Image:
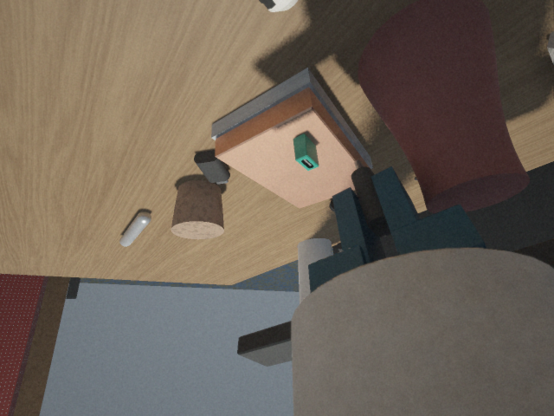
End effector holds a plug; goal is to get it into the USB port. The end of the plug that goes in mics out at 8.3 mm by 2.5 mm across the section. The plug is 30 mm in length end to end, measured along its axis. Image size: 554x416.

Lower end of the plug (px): [359, 165]
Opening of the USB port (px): [307, 163]
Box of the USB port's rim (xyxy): [301, 159, 313, 168]
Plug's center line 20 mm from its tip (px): [374, 203]
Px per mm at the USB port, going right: 2.2
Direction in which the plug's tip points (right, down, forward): [-0.10, -0.79, 0.60]
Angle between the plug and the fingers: 10°
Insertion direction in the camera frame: [-0.07, -0.91, 0.42]
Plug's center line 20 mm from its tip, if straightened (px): [369, 209]
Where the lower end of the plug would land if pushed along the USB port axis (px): [356, 148]
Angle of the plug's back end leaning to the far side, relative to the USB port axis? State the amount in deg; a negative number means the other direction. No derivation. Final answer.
-12
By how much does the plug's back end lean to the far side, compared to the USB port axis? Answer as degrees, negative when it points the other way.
-12
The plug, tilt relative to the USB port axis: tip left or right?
Left
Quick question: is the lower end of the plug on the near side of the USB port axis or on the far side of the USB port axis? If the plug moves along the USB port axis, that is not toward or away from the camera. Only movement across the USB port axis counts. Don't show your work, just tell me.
Near side
